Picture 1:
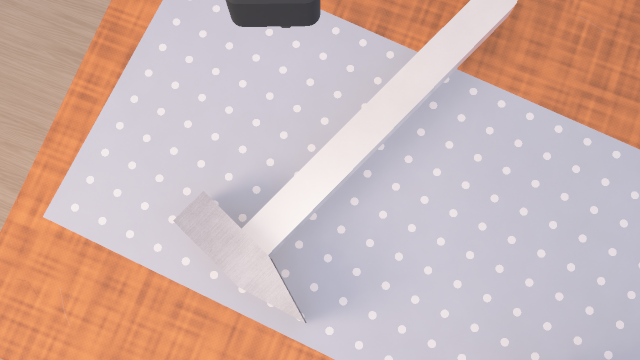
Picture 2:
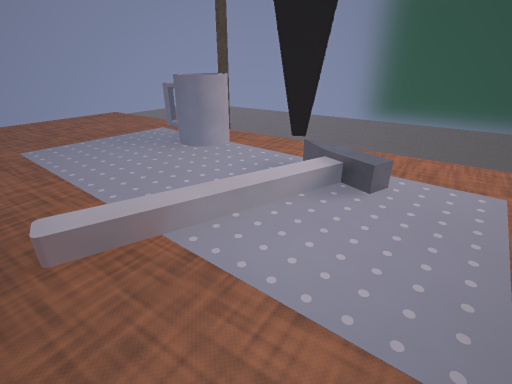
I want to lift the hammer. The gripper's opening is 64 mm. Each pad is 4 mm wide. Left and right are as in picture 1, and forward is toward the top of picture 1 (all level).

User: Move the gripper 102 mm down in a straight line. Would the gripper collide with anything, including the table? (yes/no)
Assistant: yes
